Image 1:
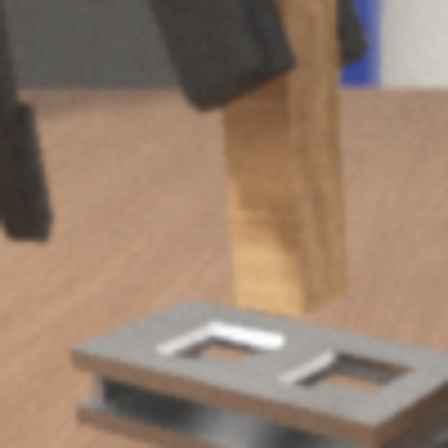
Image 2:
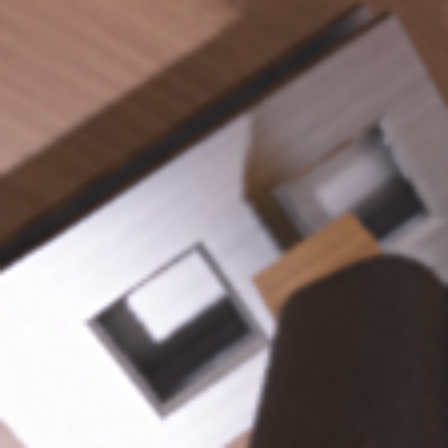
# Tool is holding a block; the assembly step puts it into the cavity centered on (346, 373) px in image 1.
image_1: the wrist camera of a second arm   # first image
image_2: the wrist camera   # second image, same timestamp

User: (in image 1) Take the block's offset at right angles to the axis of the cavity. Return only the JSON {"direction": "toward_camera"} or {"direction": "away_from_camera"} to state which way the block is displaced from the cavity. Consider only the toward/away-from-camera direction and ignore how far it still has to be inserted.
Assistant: {"direction": "away_from_camera"}
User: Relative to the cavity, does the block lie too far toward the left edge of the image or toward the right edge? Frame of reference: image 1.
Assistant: It lies too far toward the left edge.
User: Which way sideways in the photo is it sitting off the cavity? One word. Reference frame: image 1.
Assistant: left
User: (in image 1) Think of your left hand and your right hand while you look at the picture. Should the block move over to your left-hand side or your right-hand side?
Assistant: It should move over to the right-hand side.
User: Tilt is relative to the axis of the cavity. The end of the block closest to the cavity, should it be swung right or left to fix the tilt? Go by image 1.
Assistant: It should be swung left.
